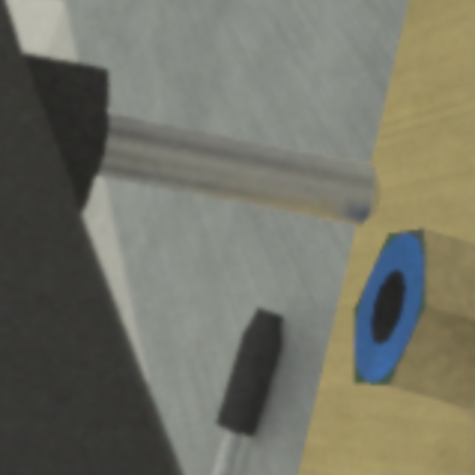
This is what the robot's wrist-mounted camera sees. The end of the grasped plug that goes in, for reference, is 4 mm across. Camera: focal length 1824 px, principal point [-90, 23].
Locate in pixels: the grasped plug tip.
[374, 196]
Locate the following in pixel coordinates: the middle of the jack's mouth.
[388, 307]
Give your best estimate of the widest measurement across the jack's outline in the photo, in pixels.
78
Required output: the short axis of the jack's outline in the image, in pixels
29
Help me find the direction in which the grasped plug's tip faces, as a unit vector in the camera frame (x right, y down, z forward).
[0.98, 0.19, 0.02]
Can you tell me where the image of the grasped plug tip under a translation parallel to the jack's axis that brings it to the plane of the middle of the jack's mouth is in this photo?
[395, 203]
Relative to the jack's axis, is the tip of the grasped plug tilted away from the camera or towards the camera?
Towards
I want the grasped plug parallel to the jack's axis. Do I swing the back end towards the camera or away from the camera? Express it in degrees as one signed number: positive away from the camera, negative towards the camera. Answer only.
-4
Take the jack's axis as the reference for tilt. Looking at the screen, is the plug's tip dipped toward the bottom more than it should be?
No
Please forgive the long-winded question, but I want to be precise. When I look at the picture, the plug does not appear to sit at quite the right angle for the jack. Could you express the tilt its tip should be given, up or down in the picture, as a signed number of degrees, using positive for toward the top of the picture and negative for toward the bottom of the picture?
-6°
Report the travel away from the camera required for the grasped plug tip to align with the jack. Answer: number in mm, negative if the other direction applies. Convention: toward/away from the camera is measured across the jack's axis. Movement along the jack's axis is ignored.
-4
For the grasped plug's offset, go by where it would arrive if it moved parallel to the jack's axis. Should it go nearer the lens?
Yes
